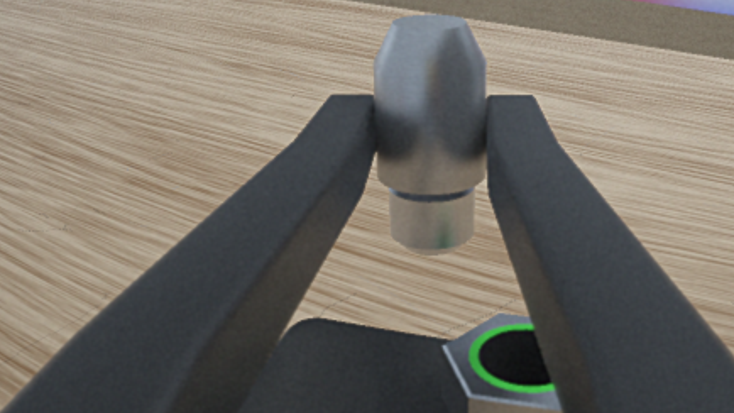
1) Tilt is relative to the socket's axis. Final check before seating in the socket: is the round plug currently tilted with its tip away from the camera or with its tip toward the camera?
It is tilted with its tip 2° toward the camera.
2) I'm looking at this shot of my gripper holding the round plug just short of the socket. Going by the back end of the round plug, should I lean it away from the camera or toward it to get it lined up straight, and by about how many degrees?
Toward the camera, 2°
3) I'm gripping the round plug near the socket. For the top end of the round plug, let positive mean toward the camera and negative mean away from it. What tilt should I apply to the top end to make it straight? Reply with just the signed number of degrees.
2
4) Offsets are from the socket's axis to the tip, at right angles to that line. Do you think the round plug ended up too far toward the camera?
No
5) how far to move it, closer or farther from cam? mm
closer, 27 mm
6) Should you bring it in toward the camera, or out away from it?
In toward the camera
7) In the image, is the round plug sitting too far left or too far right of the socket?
Left
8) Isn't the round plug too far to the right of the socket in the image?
No
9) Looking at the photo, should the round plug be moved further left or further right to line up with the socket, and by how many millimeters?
Further right, 18 mm
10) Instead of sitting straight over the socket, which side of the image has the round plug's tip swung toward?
Right
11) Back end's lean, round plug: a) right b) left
b
